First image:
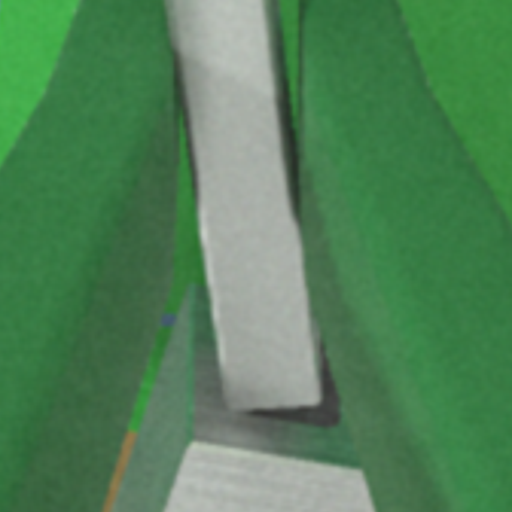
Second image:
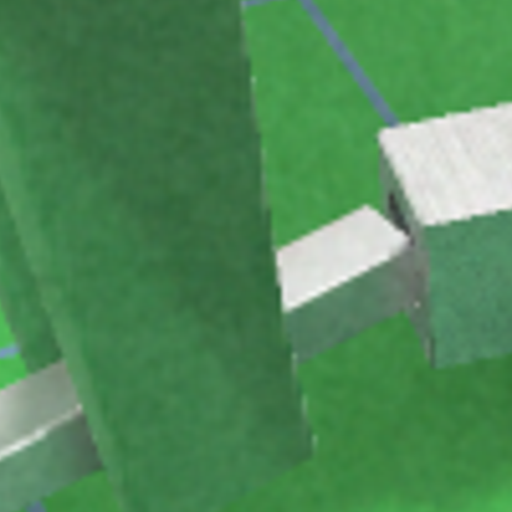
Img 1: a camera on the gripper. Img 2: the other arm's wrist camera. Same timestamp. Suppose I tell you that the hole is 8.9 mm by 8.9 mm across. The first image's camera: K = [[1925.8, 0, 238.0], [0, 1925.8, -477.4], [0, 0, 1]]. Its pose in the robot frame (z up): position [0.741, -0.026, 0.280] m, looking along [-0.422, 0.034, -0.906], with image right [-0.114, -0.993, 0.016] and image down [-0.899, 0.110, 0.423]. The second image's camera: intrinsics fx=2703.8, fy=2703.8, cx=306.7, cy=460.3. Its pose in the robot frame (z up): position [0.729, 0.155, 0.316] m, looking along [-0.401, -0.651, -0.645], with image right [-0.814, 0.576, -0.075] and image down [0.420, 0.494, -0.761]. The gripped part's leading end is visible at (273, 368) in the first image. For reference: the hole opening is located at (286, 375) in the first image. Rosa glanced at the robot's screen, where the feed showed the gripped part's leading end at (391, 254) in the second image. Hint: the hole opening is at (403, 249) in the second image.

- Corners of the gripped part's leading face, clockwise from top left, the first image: (227, 334), (320, 328), (322, 404), (224, 410)
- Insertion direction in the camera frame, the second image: [0.97, -0.21, 0.14]
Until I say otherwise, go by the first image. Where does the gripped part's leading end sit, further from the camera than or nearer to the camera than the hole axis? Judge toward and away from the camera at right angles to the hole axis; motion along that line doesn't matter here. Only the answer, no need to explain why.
Nearer
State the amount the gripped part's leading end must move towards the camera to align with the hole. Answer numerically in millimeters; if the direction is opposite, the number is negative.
-1
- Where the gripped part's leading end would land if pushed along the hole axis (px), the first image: (268, 382)
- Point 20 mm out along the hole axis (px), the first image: (354, 197)
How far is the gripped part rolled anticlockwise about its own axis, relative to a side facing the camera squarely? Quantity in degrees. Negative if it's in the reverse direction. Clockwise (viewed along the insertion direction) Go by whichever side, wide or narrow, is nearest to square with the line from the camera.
-6
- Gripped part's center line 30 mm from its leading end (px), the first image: (233, 73)
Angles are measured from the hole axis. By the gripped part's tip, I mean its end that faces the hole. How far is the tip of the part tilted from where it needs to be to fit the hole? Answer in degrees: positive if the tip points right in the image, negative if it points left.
+20°
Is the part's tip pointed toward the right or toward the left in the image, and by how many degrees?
Toward the right, 20°
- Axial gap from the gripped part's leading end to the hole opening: 2 mm
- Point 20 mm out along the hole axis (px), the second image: (197, 292)
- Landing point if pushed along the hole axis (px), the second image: (407, 250)
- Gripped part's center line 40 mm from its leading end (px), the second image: (27, 441)
